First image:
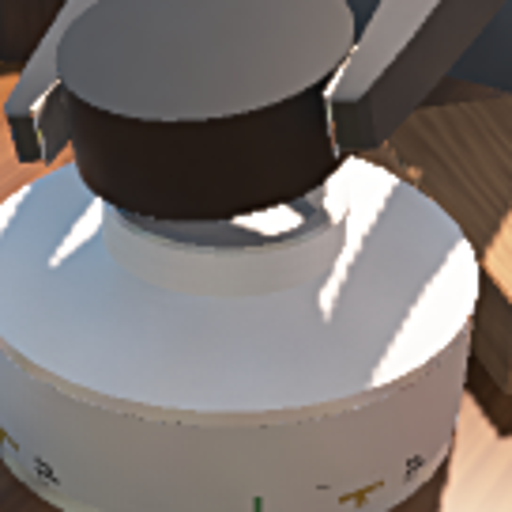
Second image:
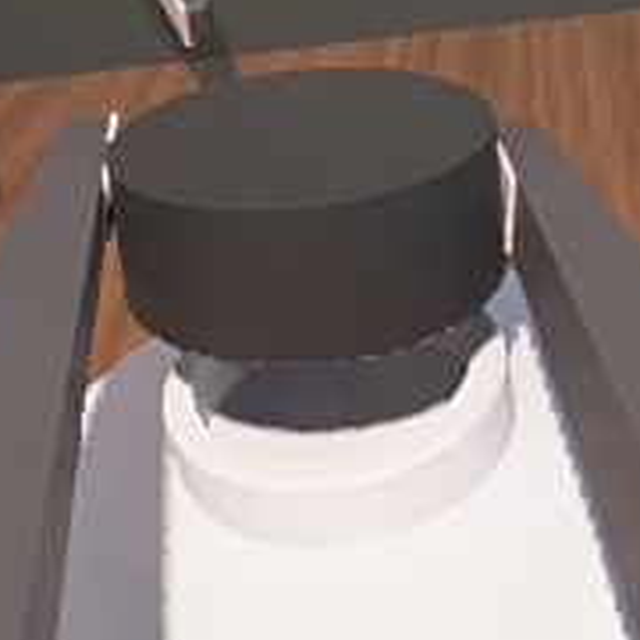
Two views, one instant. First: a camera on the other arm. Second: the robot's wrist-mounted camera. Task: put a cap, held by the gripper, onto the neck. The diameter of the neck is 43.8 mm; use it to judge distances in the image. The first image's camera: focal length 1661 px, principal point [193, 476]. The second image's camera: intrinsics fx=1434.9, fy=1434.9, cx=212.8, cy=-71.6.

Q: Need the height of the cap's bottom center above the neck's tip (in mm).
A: 11
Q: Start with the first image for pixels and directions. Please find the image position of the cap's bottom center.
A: [216, 138]
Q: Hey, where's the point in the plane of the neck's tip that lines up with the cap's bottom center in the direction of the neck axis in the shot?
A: [215, 195]
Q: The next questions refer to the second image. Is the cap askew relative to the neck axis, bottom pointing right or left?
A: Left
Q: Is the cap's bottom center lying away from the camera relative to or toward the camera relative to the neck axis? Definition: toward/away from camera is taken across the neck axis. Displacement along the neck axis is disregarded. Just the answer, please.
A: Away
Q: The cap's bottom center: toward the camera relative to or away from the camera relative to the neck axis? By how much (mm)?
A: 4 mm away
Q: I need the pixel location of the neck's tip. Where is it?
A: [330, 362]
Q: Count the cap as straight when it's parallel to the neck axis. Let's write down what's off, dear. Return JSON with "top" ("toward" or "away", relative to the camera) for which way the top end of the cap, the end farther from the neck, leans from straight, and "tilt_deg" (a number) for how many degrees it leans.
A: {"top": "away", "tilt_deg": 6}
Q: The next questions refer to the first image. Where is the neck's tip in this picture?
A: [225, 184]
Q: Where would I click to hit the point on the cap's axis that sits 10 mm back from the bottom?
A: [209, 86]
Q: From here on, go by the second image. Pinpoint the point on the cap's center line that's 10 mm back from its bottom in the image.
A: [305, 195]
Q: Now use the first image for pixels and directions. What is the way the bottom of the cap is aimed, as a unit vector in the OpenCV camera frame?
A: [0.12, 0.72, 0.69]
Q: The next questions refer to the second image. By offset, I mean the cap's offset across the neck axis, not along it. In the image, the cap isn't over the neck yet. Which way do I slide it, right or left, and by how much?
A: Left, 1 mm
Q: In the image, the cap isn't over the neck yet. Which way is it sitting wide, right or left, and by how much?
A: Right, 1 mm
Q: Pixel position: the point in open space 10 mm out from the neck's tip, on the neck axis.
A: [314, 295]
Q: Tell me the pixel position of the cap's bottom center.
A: [314, 268]
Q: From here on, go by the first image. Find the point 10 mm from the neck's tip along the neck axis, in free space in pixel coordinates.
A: [226, 131]
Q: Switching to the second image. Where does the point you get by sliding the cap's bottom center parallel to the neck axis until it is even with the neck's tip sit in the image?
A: [330, 341]
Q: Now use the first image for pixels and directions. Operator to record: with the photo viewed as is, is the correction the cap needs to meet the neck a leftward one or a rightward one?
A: Rightward
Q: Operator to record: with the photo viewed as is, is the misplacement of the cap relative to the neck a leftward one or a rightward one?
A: Leftward
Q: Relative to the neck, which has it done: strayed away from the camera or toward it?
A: toward
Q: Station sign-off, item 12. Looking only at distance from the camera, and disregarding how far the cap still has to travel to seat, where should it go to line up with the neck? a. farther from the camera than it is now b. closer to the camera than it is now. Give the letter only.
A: a
